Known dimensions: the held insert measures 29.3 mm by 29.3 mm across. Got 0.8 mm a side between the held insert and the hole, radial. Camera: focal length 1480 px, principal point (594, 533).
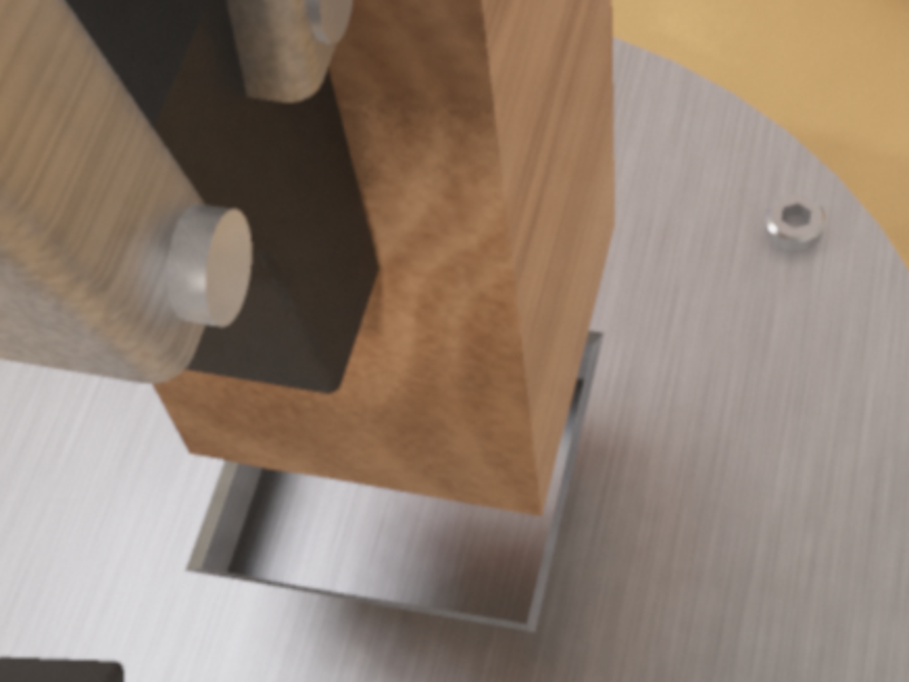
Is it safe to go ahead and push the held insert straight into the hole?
Not yet. Move the held insert 3.0 mm to the left and 1.1 mm further from the camera. Then slide it straight in.

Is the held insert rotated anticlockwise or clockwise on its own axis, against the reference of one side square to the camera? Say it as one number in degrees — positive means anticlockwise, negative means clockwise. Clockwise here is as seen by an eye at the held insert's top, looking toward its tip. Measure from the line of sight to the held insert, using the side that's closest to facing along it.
-26

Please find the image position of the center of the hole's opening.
(402, 447)

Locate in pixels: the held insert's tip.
(410, 334)

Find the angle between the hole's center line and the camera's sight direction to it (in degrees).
32

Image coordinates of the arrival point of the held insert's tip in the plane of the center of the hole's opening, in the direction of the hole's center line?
(436, 449)
